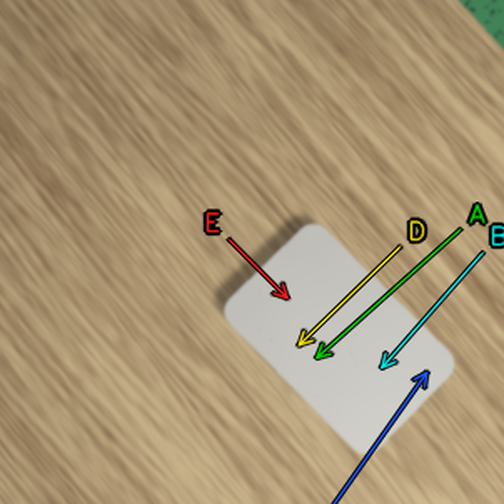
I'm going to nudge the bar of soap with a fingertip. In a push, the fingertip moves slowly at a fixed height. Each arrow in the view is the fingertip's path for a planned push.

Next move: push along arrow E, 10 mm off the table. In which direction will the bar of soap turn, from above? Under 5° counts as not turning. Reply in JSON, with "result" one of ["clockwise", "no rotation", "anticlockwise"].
{"result": "no rotation"}
